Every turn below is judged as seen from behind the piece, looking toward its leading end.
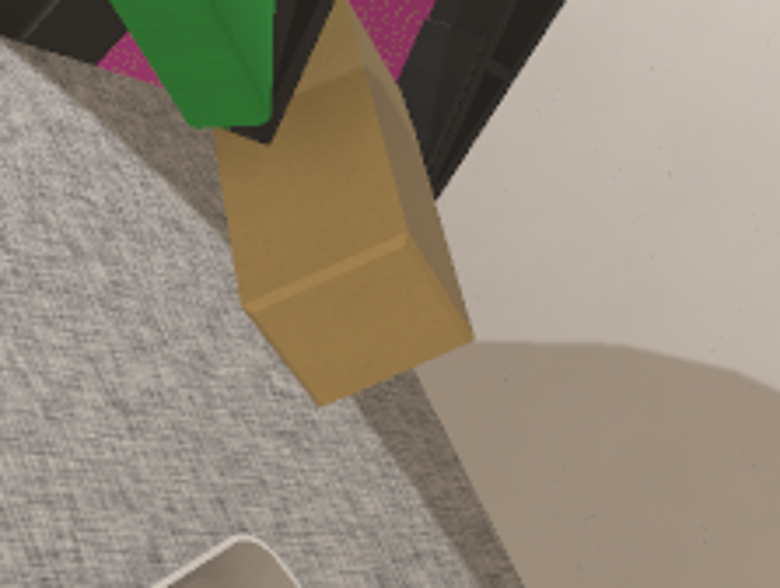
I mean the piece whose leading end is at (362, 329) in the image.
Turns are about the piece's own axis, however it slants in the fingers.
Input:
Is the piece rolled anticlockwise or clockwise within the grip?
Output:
anticlockwise
